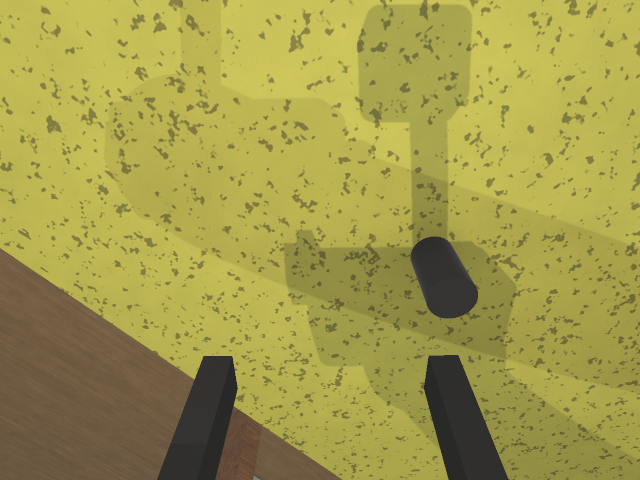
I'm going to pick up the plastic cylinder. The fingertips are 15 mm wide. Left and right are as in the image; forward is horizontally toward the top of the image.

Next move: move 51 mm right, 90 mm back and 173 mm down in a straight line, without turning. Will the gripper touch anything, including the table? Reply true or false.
true
